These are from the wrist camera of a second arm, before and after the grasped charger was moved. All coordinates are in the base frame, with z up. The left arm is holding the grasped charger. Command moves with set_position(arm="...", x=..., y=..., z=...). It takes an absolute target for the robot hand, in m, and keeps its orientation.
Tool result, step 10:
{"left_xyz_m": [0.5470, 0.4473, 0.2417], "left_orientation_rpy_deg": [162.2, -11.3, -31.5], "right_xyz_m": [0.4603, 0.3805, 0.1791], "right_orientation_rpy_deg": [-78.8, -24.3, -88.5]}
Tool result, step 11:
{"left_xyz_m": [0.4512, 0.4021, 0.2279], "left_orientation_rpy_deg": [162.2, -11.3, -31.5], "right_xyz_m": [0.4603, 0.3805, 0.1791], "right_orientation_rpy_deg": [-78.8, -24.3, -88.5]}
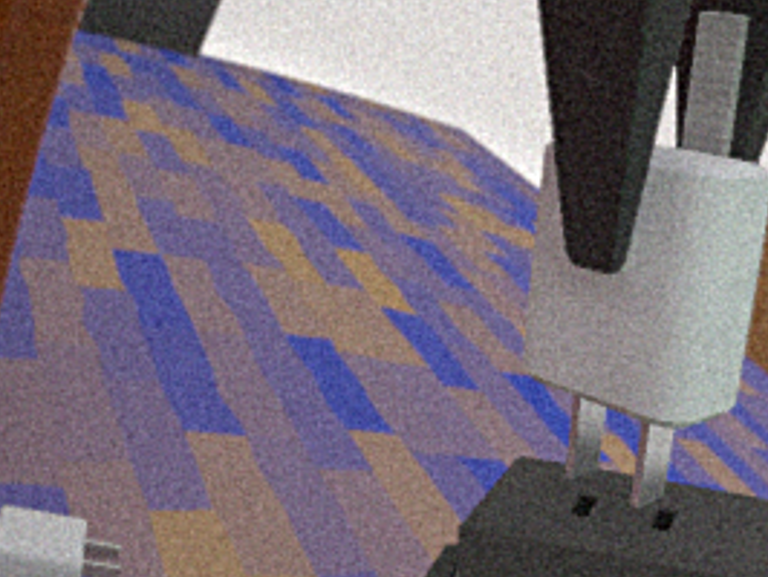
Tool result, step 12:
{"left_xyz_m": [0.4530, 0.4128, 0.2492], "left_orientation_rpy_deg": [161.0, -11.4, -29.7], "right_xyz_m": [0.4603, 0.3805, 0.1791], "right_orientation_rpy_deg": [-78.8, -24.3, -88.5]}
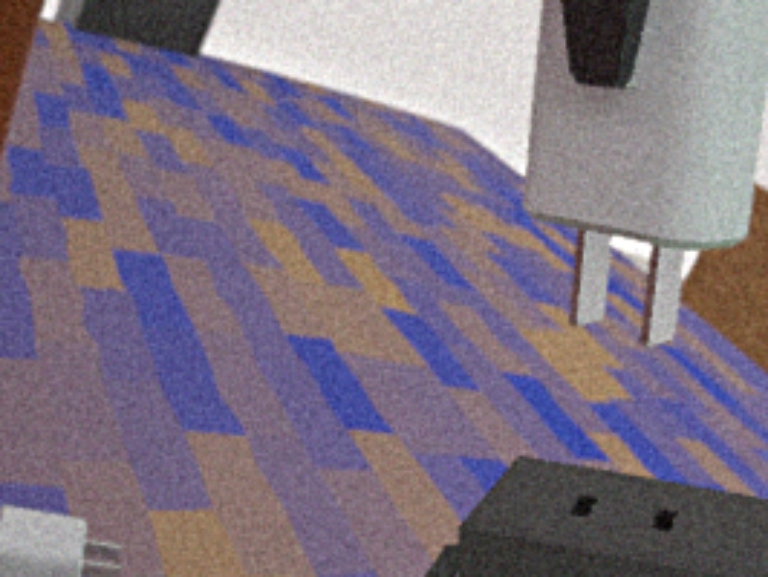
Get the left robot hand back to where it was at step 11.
set_position(arm="left", x=0.4512, y=0.4021, z=0.2279)
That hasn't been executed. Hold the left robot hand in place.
set_position(arm="left", x=0.4530, y=0.4128, z=0.2492)
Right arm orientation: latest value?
[-78.8, -24.3, -88.5]
